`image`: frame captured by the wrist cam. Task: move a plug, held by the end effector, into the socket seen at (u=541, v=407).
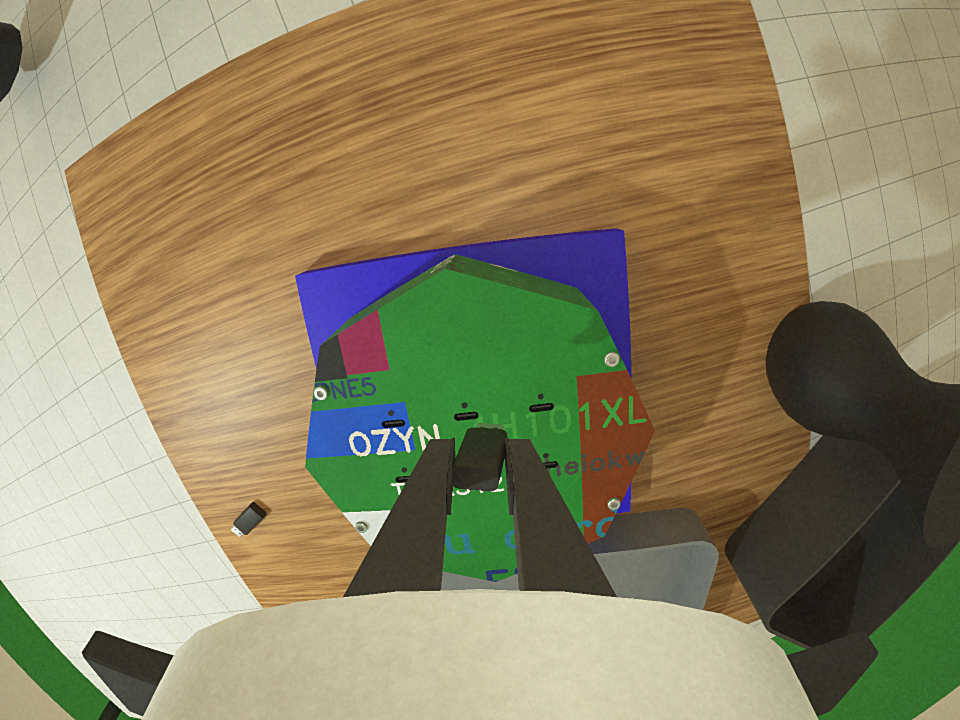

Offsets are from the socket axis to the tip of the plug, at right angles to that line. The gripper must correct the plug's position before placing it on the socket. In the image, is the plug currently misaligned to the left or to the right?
To the left
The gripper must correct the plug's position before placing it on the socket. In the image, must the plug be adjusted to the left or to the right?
To the right
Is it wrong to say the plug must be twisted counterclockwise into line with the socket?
No
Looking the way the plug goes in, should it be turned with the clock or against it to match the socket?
Against it
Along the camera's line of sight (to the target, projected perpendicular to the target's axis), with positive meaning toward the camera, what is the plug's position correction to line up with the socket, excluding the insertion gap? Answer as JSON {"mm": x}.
{"mm": -9}
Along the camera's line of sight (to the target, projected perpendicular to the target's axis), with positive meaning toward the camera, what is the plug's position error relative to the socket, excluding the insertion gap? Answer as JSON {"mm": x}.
{"mm": 9}
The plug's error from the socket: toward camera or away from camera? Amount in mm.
Toward camera, 9 mm.
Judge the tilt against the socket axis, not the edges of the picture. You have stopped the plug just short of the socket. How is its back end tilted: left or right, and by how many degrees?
Left, 7°
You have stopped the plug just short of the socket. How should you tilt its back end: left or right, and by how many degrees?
Right, 7°
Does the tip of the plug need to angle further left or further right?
Further left
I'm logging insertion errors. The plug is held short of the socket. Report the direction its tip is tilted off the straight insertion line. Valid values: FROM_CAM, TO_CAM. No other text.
FROM_CAM
